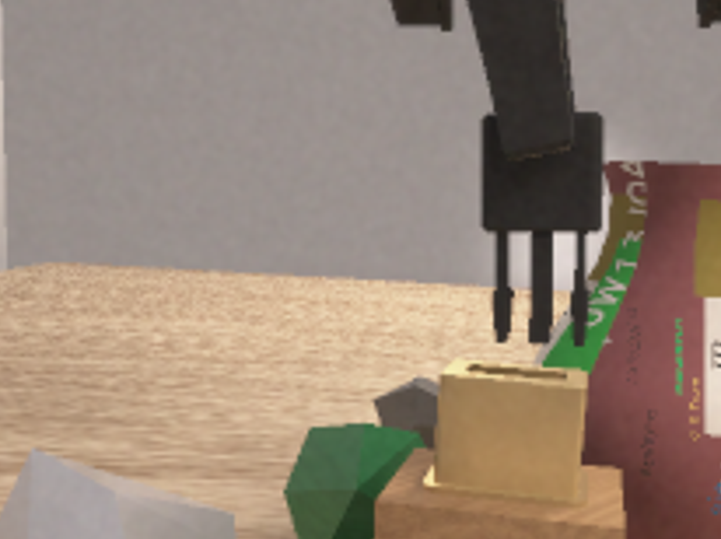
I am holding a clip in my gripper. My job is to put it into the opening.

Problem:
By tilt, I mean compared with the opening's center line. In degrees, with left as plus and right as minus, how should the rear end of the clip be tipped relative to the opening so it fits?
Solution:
-4°
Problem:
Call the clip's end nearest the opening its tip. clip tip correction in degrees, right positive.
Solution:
-4
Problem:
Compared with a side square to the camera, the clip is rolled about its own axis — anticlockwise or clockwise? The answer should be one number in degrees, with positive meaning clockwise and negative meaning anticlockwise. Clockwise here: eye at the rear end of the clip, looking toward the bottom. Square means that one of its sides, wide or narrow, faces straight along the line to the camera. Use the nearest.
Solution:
6
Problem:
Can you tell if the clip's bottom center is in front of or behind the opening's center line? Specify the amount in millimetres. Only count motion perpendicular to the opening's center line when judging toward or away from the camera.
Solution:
Unclear from this view: somewhere between 9.0 mm in front and 7.0 mm behind. I'd look again from closer, or from another side.
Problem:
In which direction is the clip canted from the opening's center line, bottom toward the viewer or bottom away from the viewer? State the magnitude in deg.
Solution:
0°
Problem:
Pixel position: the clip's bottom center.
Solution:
x=540, y=342
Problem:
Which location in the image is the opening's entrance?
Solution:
x=516, y=372
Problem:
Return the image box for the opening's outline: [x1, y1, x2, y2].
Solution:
[463, 363, 567, 381]
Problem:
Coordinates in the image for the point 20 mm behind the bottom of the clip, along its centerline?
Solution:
x=541, y=242
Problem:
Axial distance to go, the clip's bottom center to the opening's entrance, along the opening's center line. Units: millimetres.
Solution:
7.7 mm
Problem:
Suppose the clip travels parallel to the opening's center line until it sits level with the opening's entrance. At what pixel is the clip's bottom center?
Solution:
x=537, y=379
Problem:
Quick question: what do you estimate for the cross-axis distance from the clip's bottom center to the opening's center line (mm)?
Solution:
7.2
